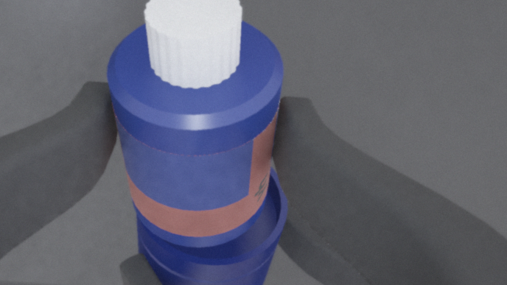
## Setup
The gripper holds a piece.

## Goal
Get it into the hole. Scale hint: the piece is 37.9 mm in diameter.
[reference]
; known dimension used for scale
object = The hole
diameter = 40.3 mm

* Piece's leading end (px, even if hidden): [199, 191]
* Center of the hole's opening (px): [212, 196]
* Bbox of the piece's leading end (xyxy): [139, 146, 258, 243]
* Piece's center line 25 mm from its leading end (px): [197, 132]
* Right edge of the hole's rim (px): [281, 205]
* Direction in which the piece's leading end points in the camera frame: [0.02, 0.66, 0.75]
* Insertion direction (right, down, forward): [-0.06, 0.66, 0.75]
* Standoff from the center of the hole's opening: 3 mm
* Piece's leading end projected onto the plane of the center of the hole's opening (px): [198, 197]
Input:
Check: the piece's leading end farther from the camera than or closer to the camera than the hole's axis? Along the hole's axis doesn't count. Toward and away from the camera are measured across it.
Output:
Closer
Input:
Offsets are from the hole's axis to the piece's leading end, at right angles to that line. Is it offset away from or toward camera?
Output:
Toward
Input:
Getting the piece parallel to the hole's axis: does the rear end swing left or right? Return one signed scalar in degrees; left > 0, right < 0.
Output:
-4.6
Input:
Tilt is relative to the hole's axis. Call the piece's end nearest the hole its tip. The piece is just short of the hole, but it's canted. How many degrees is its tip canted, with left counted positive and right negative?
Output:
-4.6°
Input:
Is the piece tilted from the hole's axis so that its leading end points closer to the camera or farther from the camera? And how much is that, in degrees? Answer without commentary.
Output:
0.8 deg farther
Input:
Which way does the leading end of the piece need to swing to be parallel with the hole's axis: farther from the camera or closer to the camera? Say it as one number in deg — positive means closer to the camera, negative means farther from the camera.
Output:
0.8
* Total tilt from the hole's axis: 4.7 deg
